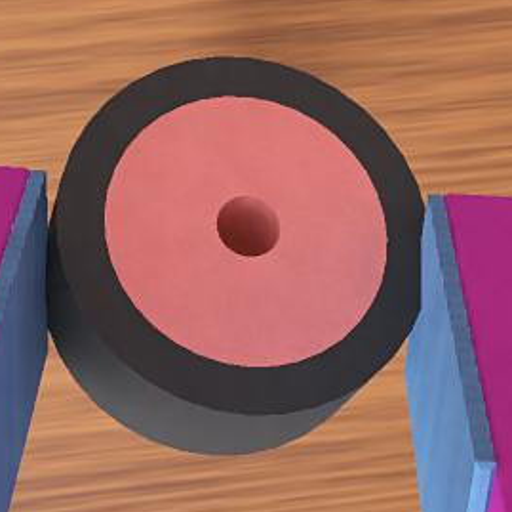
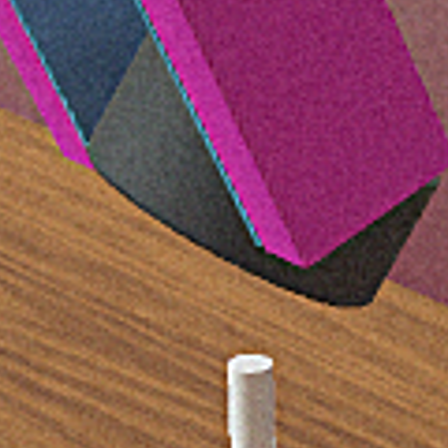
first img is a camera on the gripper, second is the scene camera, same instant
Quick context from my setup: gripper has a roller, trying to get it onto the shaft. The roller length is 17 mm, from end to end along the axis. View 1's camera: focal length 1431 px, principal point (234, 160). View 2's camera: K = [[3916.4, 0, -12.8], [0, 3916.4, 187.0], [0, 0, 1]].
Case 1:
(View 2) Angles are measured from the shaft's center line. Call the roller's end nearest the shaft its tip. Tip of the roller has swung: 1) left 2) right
1
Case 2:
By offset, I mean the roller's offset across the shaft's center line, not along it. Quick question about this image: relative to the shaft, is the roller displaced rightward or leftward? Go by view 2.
It's displaced leftward.
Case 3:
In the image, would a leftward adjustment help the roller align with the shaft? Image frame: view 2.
No
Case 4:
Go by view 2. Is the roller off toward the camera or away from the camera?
away from the camera
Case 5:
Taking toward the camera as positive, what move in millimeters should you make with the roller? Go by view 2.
2 mm
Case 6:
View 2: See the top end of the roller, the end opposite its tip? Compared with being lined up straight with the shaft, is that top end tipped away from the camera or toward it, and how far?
Away from the camera, 9.5 degrees.
